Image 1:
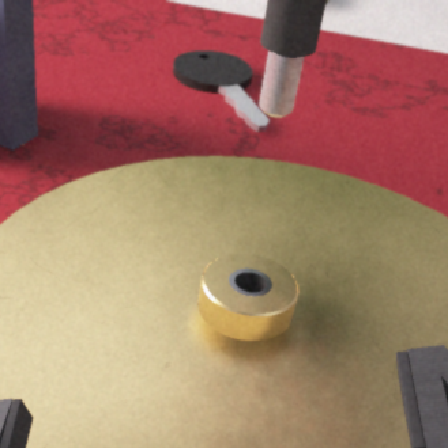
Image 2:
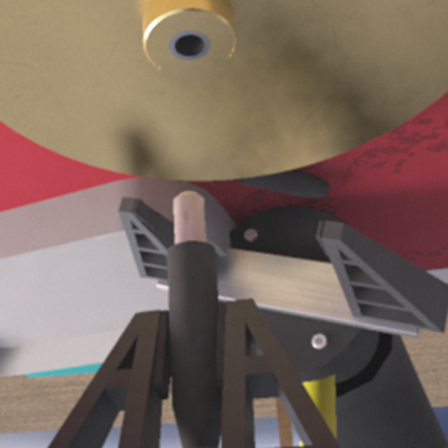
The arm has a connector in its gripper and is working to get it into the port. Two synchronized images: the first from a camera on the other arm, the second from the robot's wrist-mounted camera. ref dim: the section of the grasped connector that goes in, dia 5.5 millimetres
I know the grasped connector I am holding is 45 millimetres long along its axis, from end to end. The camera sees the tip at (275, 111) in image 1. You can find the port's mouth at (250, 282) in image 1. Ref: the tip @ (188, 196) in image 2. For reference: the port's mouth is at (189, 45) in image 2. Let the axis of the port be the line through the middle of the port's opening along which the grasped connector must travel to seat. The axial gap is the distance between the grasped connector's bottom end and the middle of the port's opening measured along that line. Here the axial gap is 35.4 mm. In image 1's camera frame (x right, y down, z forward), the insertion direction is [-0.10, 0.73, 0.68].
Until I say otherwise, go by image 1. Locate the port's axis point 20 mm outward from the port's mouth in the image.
(268, 194)
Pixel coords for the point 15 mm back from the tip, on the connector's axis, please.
(293, 18)
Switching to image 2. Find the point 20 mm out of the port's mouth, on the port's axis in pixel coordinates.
(193, 126)
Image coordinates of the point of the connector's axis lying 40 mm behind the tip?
(199, 419)
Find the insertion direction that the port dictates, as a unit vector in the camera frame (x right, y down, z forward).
[-0.04, -0.92, 0.39]
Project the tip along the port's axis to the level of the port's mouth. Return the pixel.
(182, 46)
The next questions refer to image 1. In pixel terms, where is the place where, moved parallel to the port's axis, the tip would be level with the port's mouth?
(242, 280)
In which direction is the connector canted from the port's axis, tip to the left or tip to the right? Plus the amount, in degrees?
0°
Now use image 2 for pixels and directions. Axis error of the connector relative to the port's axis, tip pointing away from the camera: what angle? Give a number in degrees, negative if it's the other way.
0
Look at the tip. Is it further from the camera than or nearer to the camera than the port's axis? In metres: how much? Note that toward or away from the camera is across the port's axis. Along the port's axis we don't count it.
Further, 0.0002 m
